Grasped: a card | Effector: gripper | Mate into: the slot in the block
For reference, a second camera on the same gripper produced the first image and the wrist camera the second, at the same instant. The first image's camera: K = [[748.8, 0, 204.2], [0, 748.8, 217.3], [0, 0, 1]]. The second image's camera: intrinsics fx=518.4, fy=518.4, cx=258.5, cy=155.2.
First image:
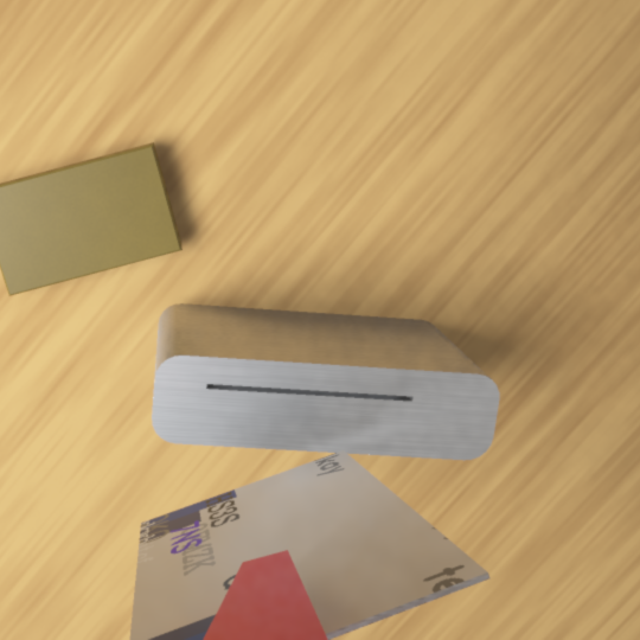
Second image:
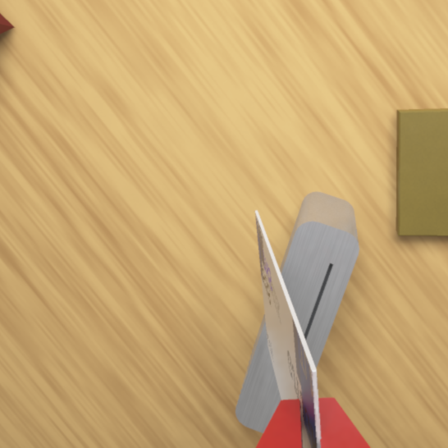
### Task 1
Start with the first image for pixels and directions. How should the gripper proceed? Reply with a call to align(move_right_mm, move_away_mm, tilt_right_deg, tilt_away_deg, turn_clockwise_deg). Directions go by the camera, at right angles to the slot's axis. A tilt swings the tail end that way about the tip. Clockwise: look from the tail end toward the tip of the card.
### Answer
align(23.1, -15.1, -5, 16, 22)
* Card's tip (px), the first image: (243, 487)
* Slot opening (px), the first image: (310, 392)
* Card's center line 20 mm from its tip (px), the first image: (253, 509)
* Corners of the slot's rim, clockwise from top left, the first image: (210, 384), (409, 396), (409, 401), (209, 389)
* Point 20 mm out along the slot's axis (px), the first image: (325, 427)
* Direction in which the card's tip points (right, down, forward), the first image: [-0.06, 0.11, 0.99]
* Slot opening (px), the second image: (308, 327)
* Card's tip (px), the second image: (262, 280)
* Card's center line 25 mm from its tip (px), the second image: (273, 318)
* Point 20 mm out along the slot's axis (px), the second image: (305, 355)
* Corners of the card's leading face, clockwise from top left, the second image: (255, 214), (257, 213), (269, 341), (267, 342)
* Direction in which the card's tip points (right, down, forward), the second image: [-0.13, -0.25, 0.96]
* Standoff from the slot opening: 10 mm
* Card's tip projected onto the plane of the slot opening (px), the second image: (266, 269)
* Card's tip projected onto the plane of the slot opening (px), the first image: (240, 467)

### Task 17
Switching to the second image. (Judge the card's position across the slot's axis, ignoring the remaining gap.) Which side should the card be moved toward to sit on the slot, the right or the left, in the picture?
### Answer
right

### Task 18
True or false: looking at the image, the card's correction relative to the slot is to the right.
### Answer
True
